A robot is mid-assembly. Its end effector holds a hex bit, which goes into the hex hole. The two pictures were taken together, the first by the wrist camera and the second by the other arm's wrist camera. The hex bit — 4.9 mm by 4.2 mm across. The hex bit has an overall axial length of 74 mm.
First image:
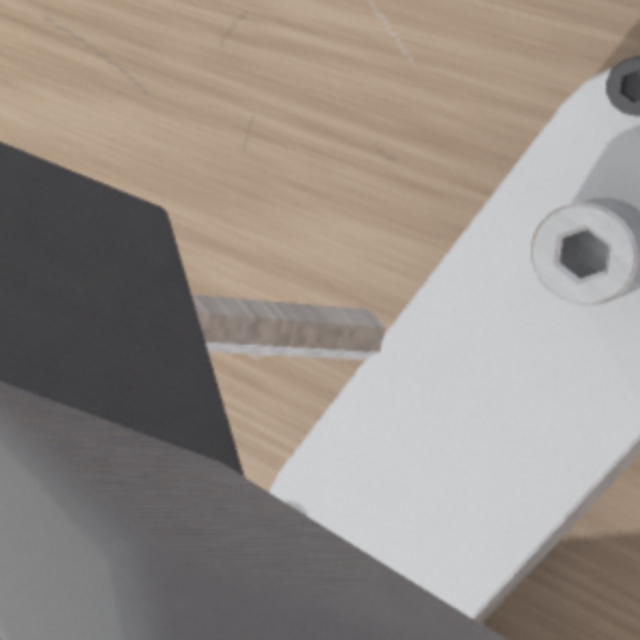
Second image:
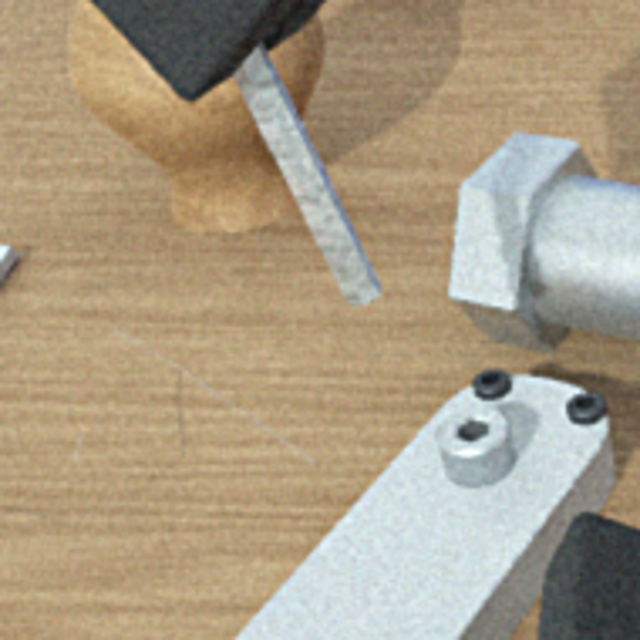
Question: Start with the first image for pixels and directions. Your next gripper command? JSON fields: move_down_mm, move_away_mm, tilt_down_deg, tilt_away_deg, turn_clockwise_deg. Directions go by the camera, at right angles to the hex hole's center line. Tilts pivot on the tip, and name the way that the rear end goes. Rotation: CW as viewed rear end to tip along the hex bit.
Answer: {"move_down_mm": -1.2, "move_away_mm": -10.8, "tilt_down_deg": 13, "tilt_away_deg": -8, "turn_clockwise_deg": 0}
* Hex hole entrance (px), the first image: x=581, y=254
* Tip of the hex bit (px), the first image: x=366, y=334
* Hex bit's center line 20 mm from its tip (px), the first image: x=218, y=324
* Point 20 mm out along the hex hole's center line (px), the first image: x=505, y=277
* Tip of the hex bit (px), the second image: x=366, y=298
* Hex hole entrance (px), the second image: x=472, y=428
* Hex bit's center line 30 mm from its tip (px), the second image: x=262, y=87
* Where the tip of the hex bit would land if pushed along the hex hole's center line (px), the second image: x=409, y=463
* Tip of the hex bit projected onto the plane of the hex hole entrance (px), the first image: x=490, y=295
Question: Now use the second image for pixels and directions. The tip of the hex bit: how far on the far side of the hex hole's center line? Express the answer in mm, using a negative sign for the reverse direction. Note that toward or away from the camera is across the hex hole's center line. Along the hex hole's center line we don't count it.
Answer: -4.3
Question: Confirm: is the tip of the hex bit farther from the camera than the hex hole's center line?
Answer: No
